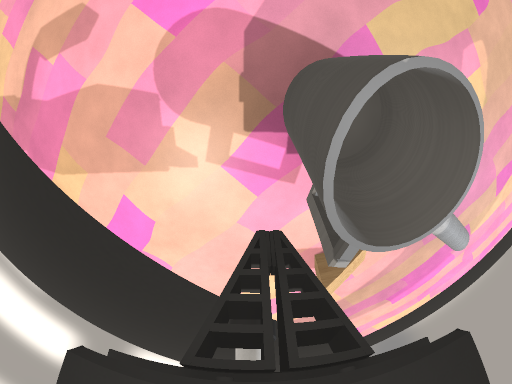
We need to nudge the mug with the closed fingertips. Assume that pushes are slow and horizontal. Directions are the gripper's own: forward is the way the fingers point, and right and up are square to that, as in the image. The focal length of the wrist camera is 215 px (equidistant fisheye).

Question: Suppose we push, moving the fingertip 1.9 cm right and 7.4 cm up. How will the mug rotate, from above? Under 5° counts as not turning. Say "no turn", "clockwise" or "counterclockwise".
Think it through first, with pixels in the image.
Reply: The push goes from (268, 235) to (322, 104).
In the image, it goes mostly up.
The center of mass is at (357, 136). Projected to the push's height, it's at (376, 150).
The push's line passes left of the center of mass.
Pushing up, left of the center of mass, turns it clockwise.
Answer: clockwise

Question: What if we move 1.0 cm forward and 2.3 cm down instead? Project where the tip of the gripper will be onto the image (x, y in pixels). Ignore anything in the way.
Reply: (265, 249)

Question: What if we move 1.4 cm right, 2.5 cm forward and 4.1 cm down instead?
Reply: (280, 251)

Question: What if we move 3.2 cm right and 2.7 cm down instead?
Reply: (313, 262)

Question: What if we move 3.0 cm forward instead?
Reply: (266, 205)
